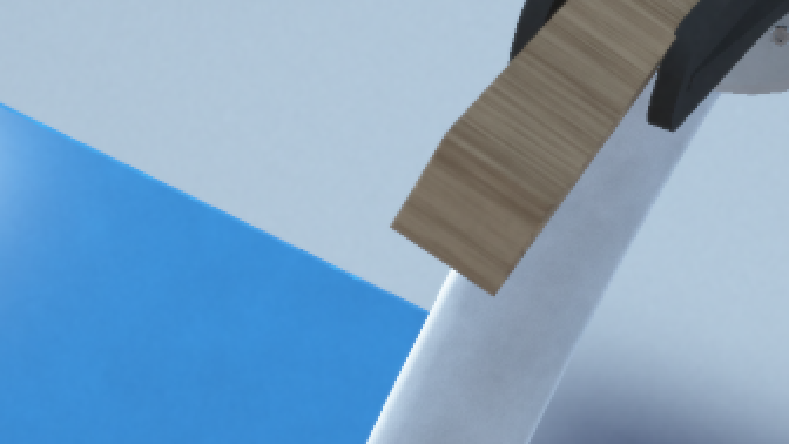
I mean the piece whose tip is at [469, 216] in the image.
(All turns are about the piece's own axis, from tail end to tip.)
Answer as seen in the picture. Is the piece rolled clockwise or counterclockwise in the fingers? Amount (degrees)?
clockwise, 16°

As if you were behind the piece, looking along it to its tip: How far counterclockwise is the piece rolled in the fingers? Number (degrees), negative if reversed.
16

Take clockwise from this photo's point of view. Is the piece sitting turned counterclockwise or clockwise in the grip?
clockwise

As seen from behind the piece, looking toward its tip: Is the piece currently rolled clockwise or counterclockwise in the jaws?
counterclockwise
